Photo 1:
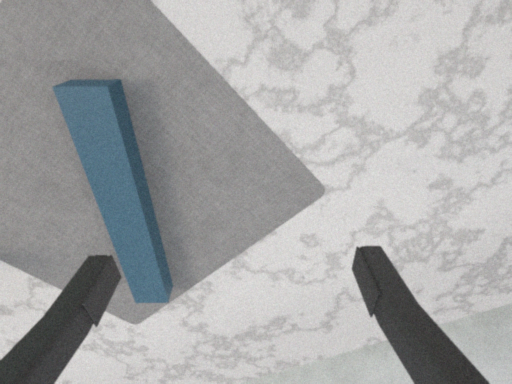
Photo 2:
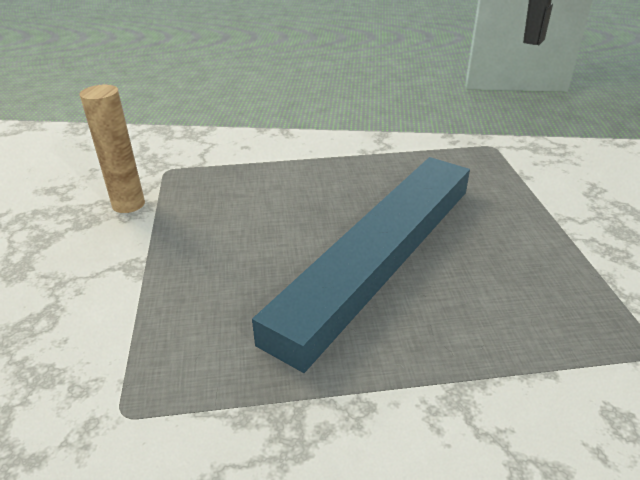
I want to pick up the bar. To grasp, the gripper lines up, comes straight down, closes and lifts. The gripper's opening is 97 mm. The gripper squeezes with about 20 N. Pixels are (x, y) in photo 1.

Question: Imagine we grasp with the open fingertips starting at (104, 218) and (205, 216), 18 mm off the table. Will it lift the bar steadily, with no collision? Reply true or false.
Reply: true
